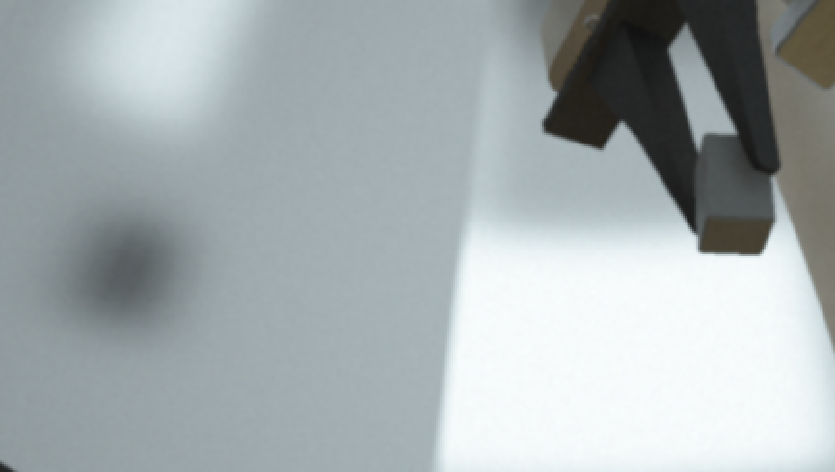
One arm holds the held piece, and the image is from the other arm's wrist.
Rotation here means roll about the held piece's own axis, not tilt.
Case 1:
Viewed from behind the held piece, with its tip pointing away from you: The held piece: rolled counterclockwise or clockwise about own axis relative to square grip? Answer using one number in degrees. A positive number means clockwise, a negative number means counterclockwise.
27.2
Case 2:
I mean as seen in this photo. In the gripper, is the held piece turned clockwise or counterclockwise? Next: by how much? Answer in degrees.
counterclockwise, 27.2 degrees
